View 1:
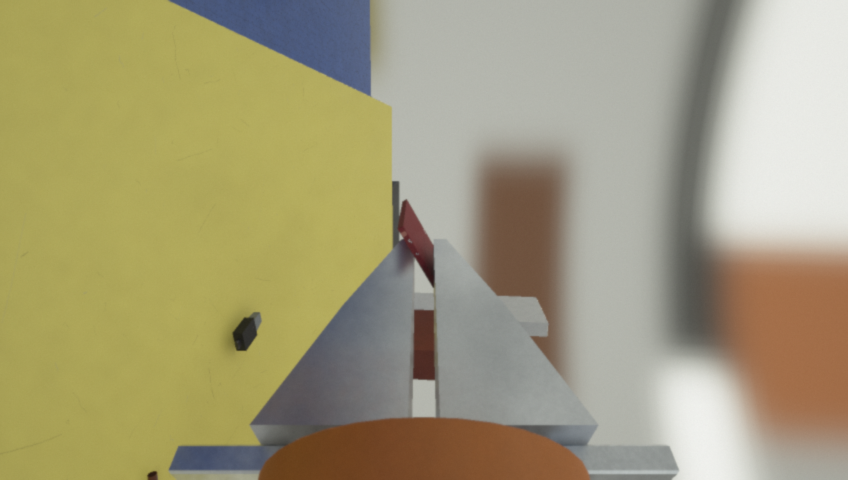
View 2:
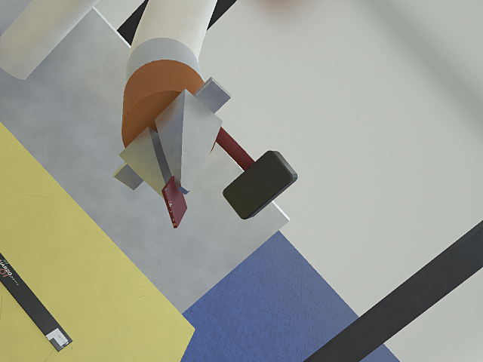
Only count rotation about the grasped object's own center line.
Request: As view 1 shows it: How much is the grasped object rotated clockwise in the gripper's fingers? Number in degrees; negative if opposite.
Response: -28.4

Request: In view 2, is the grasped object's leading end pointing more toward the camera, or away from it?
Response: Toward

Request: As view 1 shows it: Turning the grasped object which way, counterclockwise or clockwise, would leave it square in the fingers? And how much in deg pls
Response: 28.4° clockwise
